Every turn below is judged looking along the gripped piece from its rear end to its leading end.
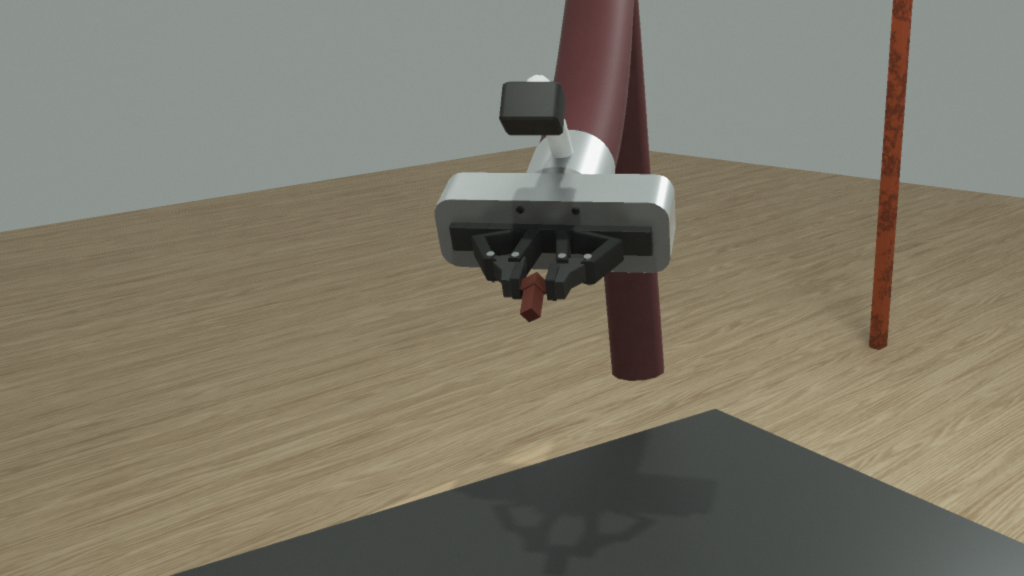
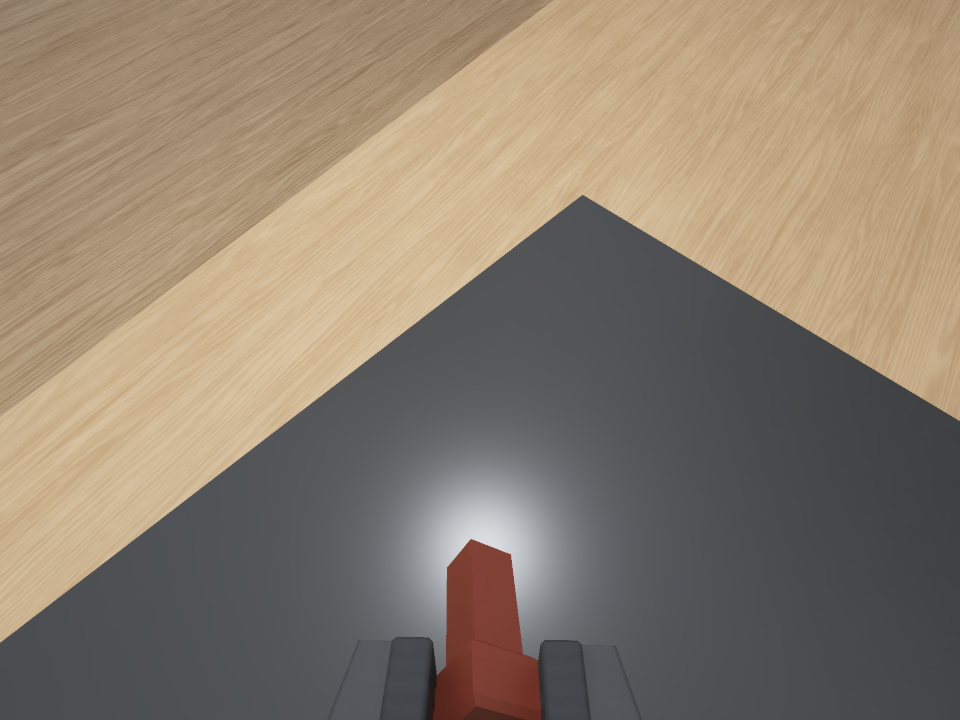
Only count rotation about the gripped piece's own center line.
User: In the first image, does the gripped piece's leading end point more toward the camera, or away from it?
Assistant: toward

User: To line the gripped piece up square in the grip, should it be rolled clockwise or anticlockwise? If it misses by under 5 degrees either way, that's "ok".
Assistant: anticlockwise

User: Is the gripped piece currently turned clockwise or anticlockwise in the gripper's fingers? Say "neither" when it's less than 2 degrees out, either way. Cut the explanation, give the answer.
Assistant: clockwise
